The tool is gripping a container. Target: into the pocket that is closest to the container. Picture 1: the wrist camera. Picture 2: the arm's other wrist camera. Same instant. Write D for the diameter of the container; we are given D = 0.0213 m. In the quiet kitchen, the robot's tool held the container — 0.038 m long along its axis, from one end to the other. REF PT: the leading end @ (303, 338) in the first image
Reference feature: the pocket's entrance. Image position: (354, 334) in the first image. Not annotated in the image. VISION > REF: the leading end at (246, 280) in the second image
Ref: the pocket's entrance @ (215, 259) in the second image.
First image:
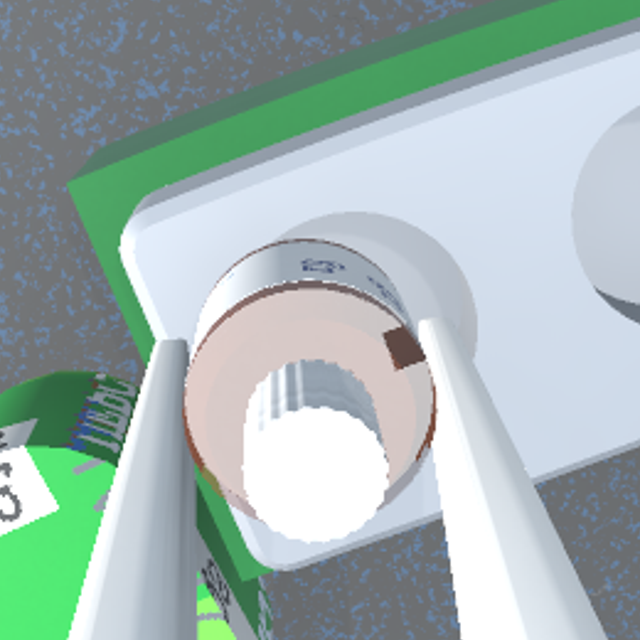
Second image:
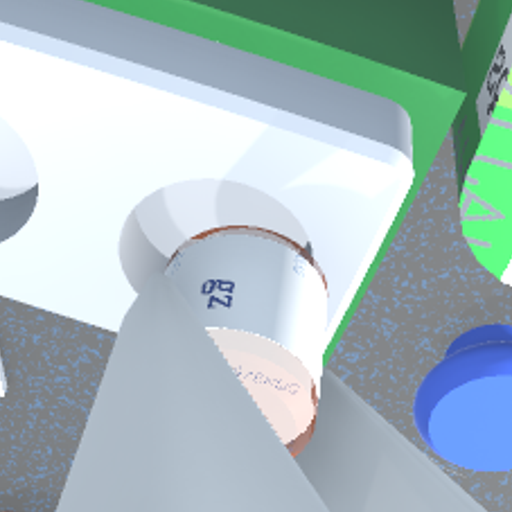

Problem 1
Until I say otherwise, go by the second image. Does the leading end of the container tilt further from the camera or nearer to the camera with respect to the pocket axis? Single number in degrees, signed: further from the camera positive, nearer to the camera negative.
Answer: -0.9
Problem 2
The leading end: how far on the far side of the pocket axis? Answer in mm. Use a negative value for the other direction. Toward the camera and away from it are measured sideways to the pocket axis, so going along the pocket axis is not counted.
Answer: +2
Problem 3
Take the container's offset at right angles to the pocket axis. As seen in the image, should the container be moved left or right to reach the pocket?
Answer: Left
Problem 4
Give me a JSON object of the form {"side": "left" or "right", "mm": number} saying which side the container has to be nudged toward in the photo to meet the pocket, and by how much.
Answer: {"side": "left", "mm": 5}
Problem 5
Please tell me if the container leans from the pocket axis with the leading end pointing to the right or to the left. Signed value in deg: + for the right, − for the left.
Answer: +0.6
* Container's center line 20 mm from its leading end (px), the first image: (309, 400)
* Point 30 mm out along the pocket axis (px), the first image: (377, 441)
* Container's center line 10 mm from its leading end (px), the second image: (237, 333)
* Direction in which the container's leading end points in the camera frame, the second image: [0.23, -0.61, 0.76]
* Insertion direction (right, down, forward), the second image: [0.22, -0.59, 0.77]
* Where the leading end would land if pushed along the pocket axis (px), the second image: (247, 278)
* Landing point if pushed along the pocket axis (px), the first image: (303, 337)
